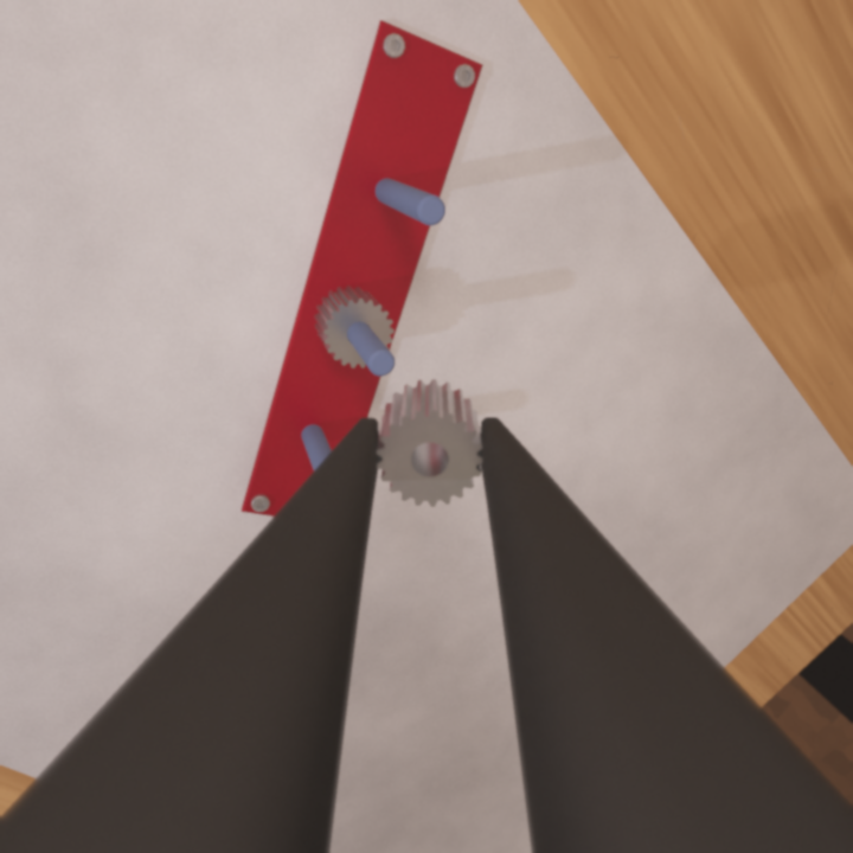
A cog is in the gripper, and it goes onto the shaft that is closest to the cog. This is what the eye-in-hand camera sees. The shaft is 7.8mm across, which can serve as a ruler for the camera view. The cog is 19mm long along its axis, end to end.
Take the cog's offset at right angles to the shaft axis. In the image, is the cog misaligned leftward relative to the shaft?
No
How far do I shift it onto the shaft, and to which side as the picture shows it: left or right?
1.2 mm to the left
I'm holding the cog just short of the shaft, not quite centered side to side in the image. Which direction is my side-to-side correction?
Leftward.
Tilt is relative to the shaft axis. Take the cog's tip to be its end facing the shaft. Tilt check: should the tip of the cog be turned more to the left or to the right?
left
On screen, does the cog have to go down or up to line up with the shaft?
Up
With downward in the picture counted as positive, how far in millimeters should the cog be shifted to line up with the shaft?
-1.7 mm
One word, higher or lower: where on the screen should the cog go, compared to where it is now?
higher
